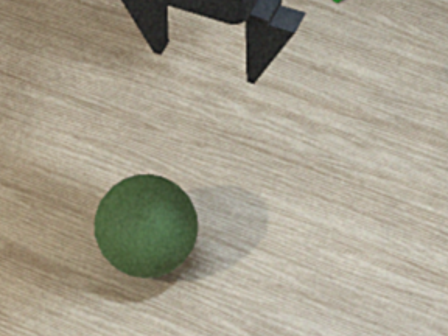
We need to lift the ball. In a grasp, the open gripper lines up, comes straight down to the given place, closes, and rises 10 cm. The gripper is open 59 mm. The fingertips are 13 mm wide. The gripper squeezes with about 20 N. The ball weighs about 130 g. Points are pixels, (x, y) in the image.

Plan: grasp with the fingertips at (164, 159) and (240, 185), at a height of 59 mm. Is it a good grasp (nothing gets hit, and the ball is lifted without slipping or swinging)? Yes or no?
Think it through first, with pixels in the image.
Way in: clear.
Between the pads: nothing. They close 8 mm to the side of it.
Answer: No
